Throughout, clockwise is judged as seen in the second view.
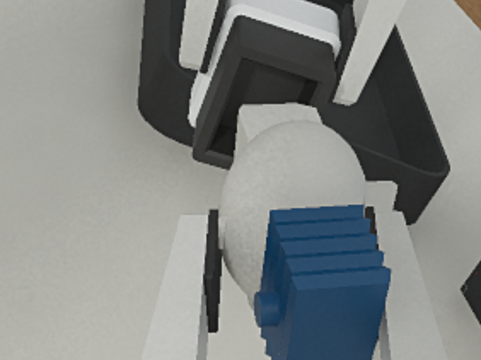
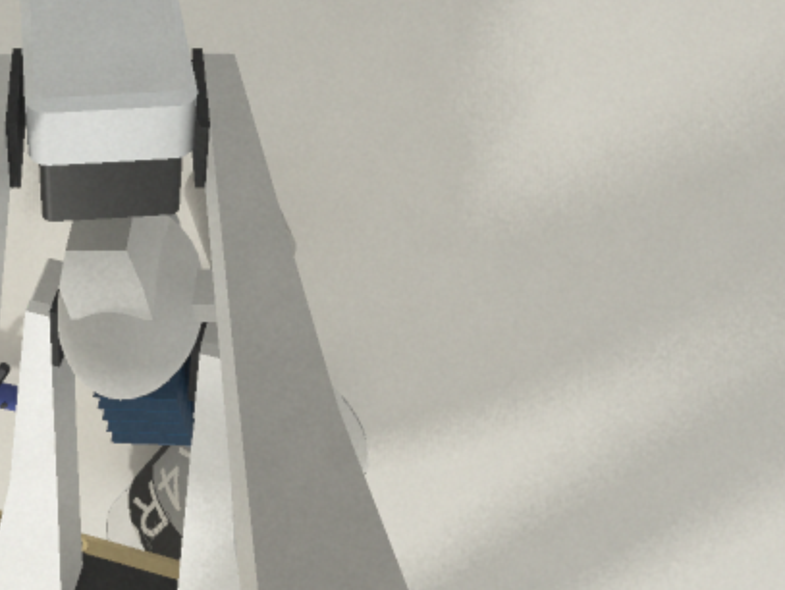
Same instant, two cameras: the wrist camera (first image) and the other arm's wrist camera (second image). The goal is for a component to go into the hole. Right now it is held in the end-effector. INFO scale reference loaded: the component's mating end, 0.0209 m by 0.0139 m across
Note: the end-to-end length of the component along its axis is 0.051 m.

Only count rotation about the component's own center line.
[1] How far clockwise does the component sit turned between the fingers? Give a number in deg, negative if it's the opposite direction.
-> -7

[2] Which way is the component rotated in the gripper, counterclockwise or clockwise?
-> Counterclockwise
